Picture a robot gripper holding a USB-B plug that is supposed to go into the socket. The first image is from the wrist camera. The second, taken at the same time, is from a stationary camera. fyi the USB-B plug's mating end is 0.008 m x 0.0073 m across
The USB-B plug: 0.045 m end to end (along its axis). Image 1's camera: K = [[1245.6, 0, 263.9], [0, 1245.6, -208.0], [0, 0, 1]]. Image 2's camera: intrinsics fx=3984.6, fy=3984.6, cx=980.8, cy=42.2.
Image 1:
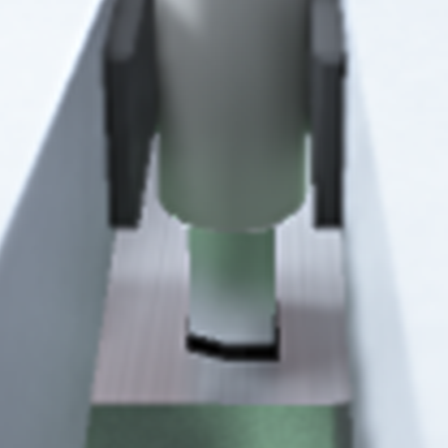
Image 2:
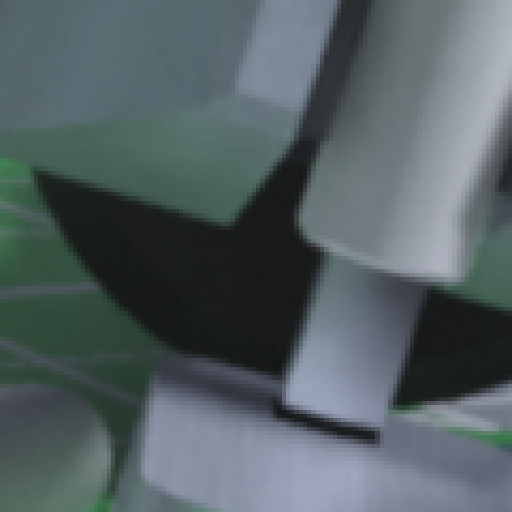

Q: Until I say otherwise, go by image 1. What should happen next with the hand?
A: It's lined up and straight, so push it straight in.
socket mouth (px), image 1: [233, 328]
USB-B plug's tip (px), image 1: [232, 315]
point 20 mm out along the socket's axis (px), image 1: [231, 117]
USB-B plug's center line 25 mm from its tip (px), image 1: [232, 48]
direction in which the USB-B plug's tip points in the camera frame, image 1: [0.00, 0.98, 0.20]
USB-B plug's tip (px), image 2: [331, 409]
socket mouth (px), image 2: [326, 422]
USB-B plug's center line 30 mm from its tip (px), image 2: [457, 16]
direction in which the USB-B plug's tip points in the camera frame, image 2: [-0.31, 0.95, 0.06]
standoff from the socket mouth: 1.1 mm
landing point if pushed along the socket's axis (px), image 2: [326, 423]
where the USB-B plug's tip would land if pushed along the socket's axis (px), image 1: [232, 326]
